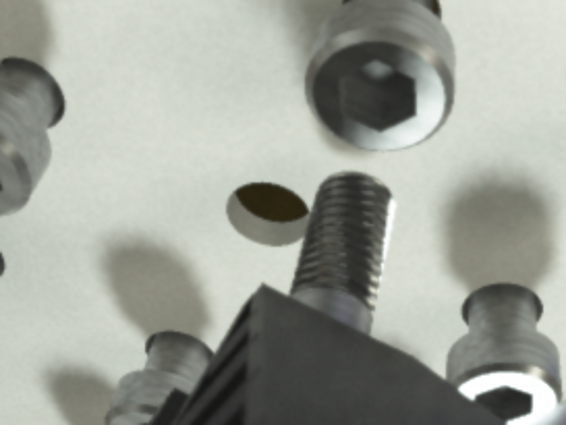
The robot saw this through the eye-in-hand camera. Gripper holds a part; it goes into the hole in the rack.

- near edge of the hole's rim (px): (274, 183)
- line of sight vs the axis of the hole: 42.6°
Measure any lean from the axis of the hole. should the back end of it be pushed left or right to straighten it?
right
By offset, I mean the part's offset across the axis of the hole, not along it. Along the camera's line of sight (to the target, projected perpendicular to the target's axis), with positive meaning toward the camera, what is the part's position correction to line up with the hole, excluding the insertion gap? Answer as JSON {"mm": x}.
{"mm": -10}
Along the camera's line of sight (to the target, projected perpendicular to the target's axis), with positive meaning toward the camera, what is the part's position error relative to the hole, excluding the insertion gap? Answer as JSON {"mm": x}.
{"mm": 10}
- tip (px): (355, 196)
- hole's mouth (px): (268, 215)
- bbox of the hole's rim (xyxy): [226, 182, 311, 246]
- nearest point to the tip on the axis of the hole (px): (260, 244)
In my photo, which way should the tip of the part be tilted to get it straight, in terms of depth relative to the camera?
Away from the camera
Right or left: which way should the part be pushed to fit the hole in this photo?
It should be pushed to the left.
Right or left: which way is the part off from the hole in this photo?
It's off to the right.
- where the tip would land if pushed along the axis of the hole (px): (360, 167)
